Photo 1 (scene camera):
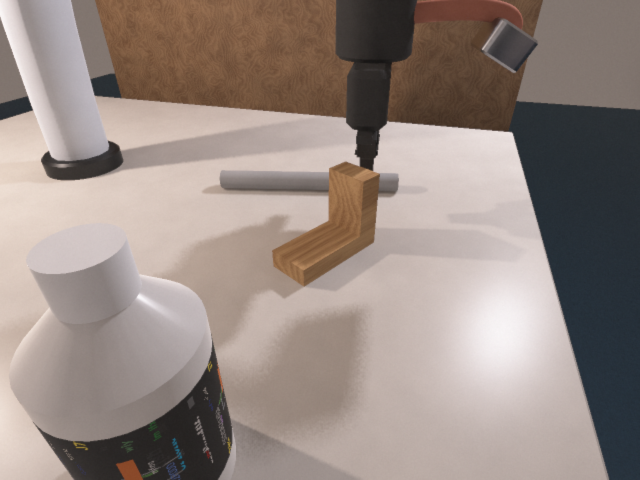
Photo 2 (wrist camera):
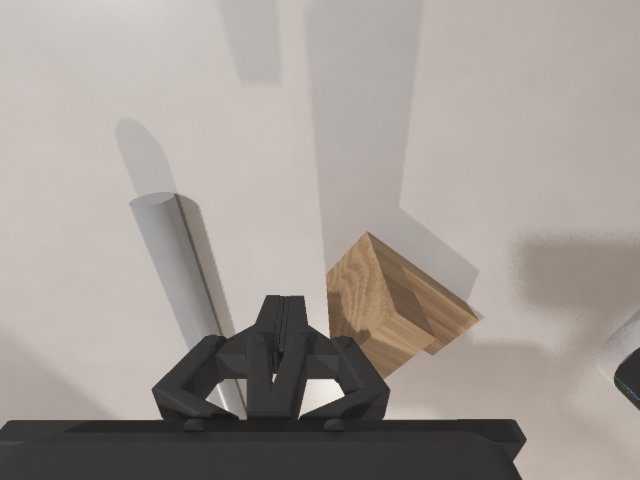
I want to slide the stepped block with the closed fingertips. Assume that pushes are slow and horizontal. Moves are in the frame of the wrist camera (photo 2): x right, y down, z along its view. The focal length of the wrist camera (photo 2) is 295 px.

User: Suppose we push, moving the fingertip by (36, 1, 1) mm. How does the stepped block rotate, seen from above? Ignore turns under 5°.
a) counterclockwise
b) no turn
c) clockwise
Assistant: c
